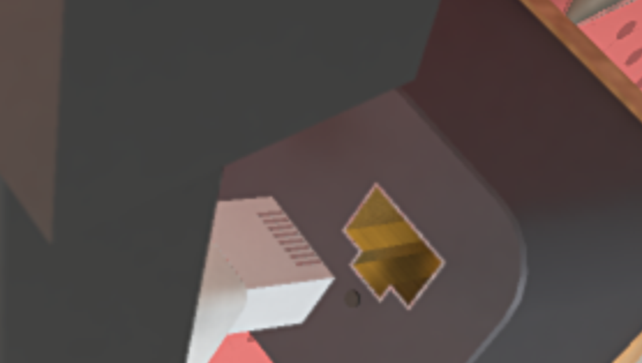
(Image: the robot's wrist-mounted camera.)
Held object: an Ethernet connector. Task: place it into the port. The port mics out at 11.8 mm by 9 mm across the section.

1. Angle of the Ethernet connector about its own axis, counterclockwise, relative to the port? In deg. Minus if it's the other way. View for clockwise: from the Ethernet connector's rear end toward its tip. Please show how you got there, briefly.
Across its tip, its midline runs from (258, 219) to (319, 300)
Matched to the port, that would run from (258, 219) to (319, 300)
So it's rolled about 0°
Final answer: 0
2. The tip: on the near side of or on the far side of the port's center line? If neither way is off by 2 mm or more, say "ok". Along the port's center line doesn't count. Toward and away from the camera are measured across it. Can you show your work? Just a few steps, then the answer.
Tip at (288, 259), port at (392, 246)
Gap along the axis ≈ 17.5 mm
Pushed straight in, it lands at (399, 240)
Its miss has a component of 7.5 px to the near side
Scale that way ≈ 7.26 px/mm
Offset = 7.5 / 7.26 = 1.0 mm
Final answer: ok
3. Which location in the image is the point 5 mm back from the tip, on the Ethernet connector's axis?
(253, 263)
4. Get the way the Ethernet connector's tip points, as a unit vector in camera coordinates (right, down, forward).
[0.81, -0.14, 0.56]
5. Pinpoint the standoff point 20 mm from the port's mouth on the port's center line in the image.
(265, 268)
